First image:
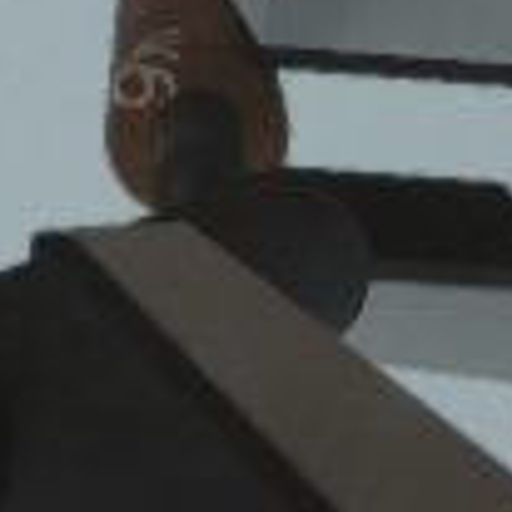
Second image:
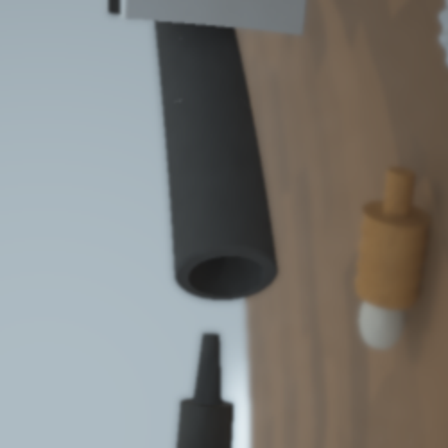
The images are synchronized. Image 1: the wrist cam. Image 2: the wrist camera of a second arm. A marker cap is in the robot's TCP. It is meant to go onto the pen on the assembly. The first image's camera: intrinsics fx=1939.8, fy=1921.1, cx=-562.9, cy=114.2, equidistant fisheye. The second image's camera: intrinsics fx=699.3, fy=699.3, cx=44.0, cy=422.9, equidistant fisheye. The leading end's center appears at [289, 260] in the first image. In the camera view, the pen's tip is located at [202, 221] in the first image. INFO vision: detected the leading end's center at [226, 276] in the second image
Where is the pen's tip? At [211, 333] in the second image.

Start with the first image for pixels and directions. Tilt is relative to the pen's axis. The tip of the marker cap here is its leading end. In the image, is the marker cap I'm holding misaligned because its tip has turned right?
Yes
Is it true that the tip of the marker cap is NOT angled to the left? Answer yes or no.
yes
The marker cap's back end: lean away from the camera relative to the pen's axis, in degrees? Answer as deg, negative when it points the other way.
-9
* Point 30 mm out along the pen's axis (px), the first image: [209, 398]
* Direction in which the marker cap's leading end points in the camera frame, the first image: [0.78, -0.15, 0.61]
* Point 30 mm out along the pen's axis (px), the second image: [216, 89]
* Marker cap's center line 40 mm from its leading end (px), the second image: [197, 44]
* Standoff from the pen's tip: 7 mm
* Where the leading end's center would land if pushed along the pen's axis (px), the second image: [223, 336]
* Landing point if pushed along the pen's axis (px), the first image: [283, 226]
